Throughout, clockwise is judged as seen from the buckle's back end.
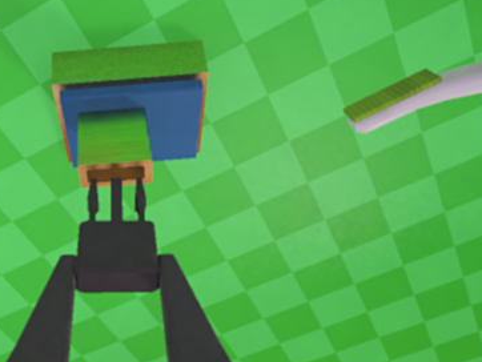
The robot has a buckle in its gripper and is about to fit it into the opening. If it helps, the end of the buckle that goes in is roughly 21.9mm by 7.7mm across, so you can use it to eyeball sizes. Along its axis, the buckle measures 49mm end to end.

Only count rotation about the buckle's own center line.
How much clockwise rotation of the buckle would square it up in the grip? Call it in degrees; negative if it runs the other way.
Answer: 0
